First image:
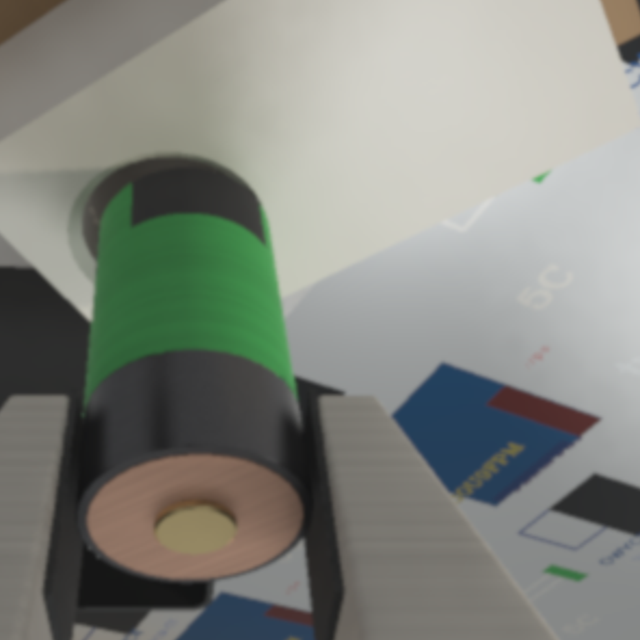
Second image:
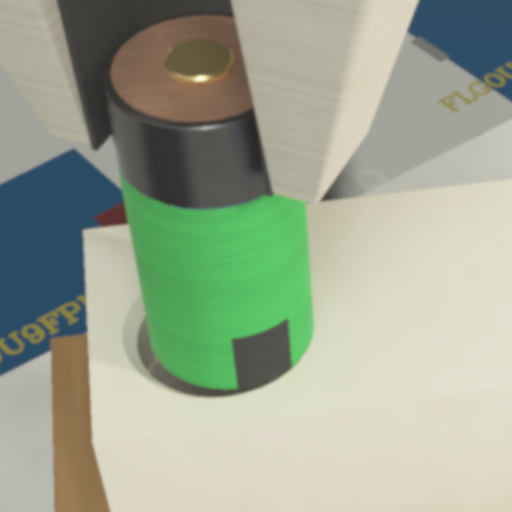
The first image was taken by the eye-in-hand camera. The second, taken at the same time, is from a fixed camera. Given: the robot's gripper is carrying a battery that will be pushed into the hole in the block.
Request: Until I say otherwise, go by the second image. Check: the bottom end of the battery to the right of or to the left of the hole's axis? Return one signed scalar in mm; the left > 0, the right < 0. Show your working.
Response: Leading end at x=232, y=329, hole at x=218, y=326
Gap along the axis ≈ 0.2 mm
Pushed straight in, it lands at x=232, y=331
Its miss has a component of 13.3 px to the right
Scale that way ≈ 6.33 px/mm
Offset = 13.3 / 6.33 = 2.1 mm
So: -2.1

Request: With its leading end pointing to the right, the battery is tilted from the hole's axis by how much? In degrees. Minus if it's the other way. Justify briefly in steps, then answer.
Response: Leading end at x=232, y=329
50 mm back along its center line: x=199, y=66
If it were straight, that would be at x=196, y=66
The difference has a component of 3.2 px to the right
At about 7.59 px/mm, that's 3.2 / 7.59 = 0.4 mm
Its rear end leans asin(0.4 / 50) = 0° that way
So: 0

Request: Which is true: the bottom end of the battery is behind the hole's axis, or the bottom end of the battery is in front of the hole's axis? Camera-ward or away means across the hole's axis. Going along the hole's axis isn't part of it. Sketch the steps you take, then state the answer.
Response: The second image: leading end at x=232, y=329, hole at x=218, y=326
The first image: leading end at x=184, y=237, hole at x=168, y=236
Let g be the gap along the axis, d the offset away from the second image's camera, and s the offset to the right in the second image
s ≈ 2.1 mm
In the second image it looks -0.8 mm out along the axis: 0.71 g + 0.71 d = -0.8
In the first image it looks 0.1 mm out along the axis: 0.62 g - 0.65 d - 0.44 s = 0.1
Solving: g = 0.2 mm, d = -1.4 mm
So: in front
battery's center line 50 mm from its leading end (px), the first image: x=195, y=522
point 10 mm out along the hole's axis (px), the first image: x=168, y=280
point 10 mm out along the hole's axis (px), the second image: x=211, y=281
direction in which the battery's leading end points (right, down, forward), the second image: [0.00, 0.65, 0.76]
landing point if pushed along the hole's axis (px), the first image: x=184, y=236
